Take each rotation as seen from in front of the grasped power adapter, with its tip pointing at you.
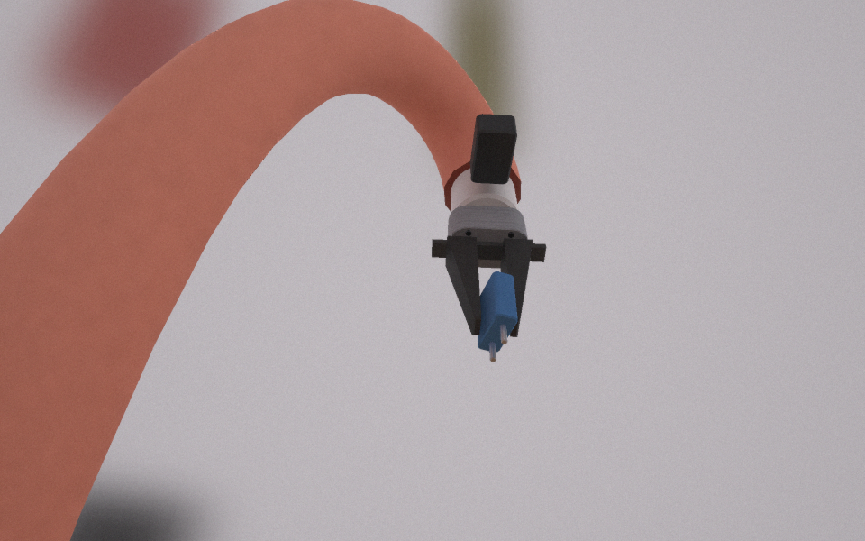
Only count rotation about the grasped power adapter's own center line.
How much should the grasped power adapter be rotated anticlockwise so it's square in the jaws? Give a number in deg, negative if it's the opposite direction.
17
